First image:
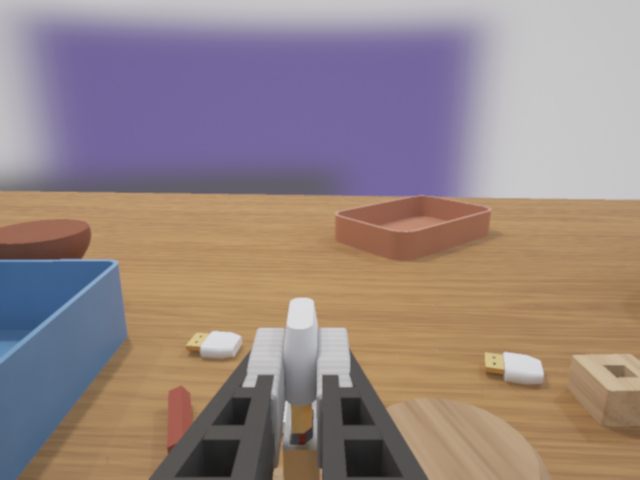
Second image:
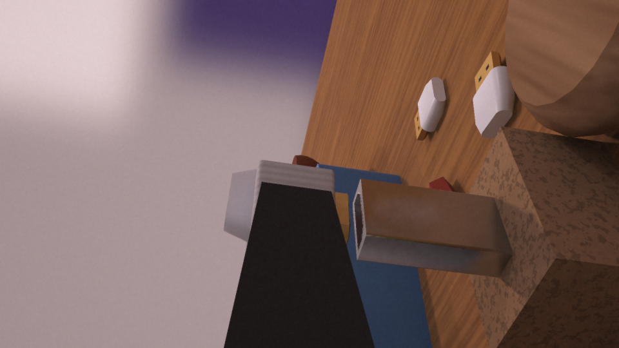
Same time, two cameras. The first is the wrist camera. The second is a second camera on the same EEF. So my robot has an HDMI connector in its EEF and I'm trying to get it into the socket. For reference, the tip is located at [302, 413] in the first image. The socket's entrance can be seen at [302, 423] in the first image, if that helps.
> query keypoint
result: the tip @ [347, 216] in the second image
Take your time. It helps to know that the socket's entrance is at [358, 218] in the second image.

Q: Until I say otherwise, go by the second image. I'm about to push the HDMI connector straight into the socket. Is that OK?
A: Yes. It's lined up and straight, so push it straight in.
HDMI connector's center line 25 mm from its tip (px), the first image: [301, 316]
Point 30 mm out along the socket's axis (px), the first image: [301, 306]
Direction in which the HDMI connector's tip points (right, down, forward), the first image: [0.01, 0.96, 0.28]
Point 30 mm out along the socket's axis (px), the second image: [221, 199]
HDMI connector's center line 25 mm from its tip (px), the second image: [232, 201]
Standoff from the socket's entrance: 3 mm
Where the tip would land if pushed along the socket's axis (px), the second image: [358, 218]
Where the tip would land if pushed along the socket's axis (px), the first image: [302, 423]
